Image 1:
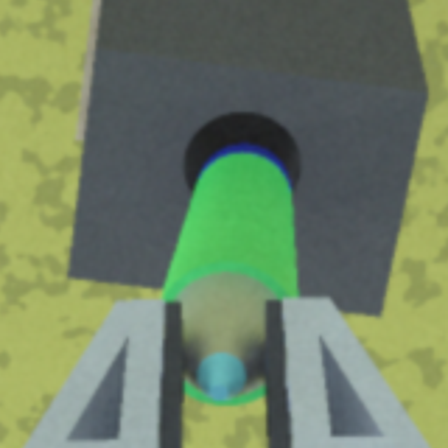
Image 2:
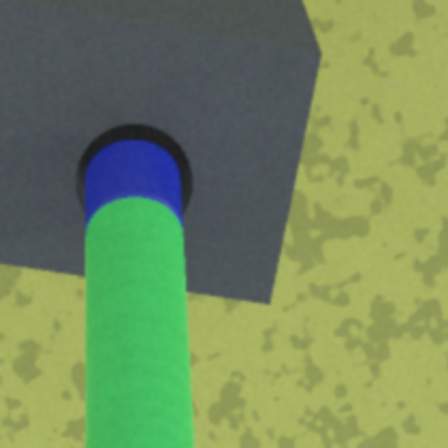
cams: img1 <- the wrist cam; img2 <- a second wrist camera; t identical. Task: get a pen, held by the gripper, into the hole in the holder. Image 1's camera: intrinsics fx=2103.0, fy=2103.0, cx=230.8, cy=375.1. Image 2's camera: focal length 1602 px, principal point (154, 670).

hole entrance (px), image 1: (242, 165)
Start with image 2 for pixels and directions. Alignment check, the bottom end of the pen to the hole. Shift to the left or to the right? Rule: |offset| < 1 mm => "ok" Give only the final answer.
ok
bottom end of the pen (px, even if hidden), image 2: (132, 175)
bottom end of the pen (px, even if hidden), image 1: (244, 190)
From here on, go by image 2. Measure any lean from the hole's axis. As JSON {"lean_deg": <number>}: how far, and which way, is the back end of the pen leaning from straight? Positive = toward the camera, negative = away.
{"lean_deg": -20}
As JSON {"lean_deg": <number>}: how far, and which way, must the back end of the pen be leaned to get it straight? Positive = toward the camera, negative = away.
{"lean_deg": 20}
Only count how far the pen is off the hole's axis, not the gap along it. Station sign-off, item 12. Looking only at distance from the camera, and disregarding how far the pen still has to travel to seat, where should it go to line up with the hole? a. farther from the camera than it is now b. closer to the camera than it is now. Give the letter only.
a
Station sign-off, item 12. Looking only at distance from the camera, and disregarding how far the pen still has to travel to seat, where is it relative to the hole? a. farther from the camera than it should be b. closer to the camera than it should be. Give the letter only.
b
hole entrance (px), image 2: (134, 183)
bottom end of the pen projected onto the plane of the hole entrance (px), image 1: (243, 179)
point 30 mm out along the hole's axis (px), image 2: (131, 276)
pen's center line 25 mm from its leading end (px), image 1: (240, 218)
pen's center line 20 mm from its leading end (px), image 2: (135, 292)
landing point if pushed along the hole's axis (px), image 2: (132, 168)
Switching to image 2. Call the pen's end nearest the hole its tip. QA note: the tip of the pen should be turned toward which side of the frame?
Right
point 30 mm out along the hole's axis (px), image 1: (246, 293)
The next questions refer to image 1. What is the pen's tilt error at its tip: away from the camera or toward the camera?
The tip is off by 20° away from the camera.
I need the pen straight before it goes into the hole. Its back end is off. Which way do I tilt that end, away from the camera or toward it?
Away from the camera.
